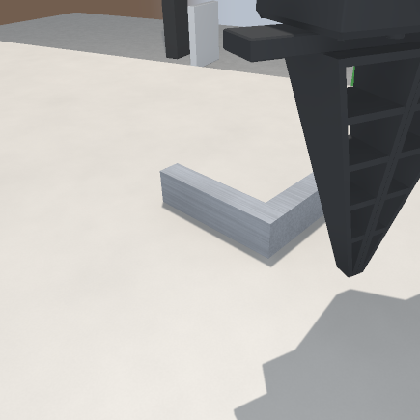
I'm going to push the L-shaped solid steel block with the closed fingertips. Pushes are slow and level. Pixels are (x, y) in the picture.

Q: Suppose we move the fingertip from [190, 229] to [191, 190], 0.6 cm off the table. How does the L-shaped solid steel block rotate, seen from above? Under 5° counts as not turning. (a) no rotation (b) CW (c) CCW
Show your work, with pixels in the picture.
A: In the picture, it goes mostly up.
The center of mass is at [255, 204]. Projected to the push's height, it's at [255, 212].
The push's line passes left of the center of mass.
Pushing up, left of the center of mass, turns it clockwise.
Answer: b
